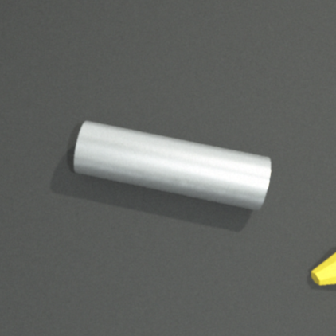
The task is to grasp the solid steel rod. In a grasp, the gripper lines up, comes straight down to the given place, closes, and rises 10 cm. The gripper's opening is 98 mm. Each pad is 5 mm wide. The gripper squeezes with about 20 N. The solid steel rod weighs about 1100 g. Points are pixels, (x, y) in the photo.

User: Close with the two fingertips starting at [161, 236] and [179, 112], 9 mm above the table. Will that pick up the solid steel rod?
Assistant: Yes
